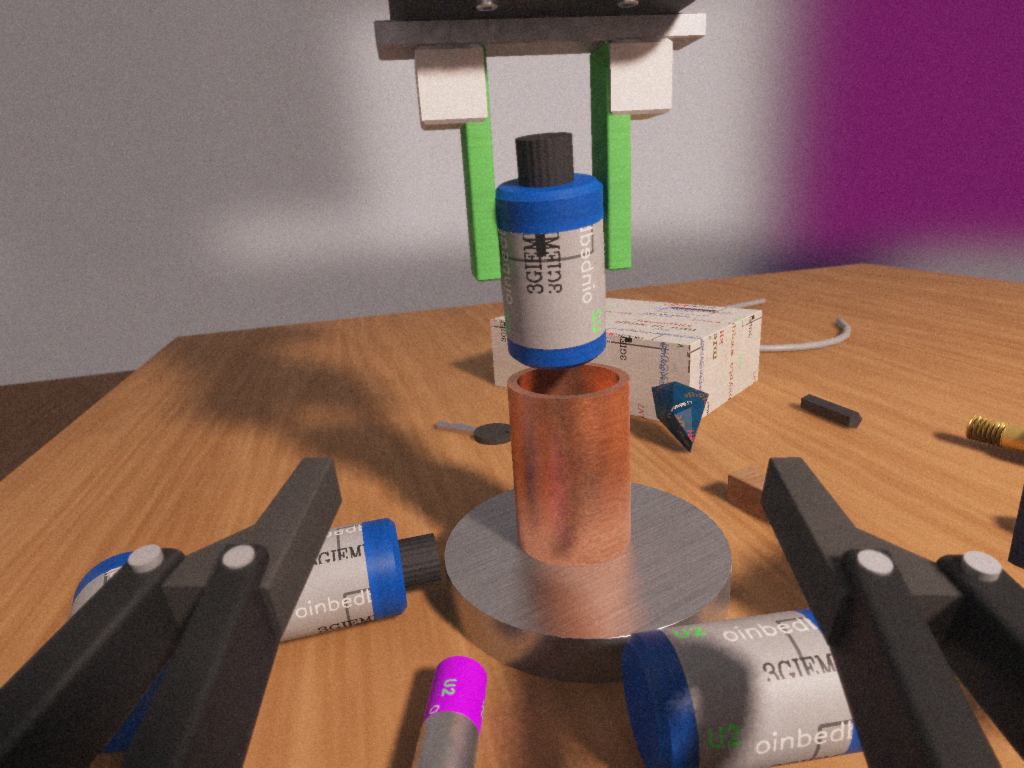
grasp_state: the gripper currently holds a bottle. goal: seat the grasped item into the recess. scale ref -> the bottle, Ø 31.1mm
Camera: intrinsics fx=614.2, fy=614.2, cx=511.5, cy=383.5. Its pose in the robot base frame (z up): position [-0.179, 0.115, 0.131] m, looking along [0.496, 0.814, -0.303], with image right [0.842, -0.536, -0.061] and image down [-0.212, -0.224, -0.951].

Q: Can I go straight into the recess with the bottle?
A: No. Tilt the bottle's rear end 10° away from the viewer, pivoting on its bottom. Move the bottle 3 mm to the right and 1 mm toward the viewer. Then guide it straight in.
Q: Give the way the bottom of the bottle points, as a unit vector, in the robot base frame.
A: [0.12, 0.13, -0.98]
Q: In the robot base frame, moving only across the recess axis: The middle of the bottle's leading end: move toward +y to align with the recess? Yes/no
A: no
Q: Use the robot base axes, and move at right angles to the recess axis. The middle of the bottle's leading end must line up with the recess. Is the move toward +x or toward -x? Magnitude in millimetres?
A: 2 mm +x
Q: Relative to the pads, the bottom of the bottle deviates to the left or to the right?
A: right
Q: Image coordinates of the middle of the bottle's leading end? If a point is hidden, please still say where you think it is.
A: [557, 350]
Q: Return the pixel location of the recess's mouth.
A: [567, 378]
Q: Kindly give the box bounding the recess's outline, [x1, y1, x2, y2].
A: [517, 364, 619, 395]
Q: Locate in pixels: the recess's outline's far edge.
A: [566, 364]
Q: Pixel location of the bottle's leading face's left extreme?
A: [515, 353]
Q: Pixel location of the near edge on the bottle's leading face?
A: [557, 369]
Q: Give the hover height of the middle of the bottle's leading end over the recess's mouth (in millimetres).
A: 9
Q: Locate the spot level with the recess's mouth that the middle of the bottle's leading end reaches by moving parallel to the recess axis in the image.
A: [558, 377]
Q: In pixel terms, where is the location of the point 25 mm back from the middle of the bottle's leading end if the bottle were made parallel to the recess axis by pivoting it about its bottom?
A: [554, 271]
